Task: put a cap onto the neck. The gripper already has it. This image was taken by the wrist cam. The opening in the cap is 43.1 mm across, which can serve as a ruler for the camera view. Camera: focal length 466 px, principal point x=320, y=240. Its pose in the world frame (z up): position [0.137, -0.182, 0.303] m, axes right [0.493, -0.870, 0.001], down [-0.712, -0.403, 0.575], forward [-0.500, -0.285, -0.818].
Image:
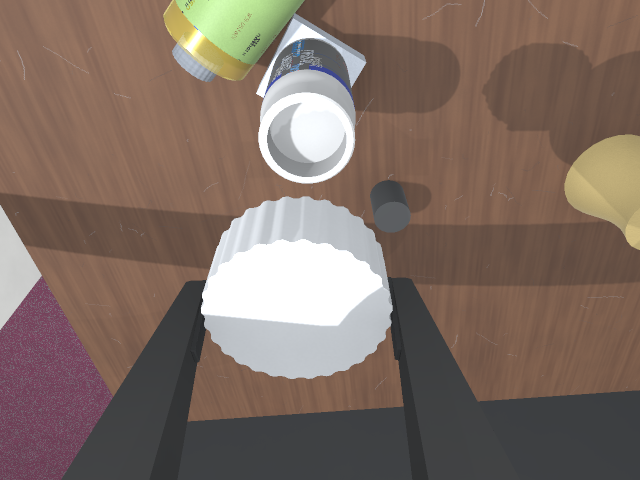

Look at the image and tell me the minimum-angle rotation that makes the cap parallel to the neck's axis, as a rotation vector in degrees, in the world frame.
[0, 0, 0]

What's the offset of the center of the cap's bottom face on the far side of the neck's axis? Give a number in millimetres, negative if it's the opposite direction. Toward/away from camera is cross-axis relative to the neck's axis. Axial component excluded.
0.1

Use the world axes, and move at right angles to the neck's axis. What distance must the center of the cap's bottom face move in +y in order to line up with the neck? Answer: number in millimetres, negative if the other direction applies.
0.0

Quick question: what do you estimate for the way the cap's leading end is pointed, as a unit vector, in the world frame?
[0.00, 0.00, -1.00]

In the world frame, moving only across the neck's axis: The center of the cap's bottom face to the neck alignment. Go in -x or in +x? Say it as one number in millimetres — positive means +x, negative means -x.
0.1
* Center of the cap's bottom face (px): x=299, y=269
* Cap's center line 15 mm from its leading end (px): x=297, y=306
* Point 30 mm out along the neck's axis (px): x=305, y=172
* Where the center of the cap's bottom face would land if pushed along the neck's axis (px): x=306, y=141
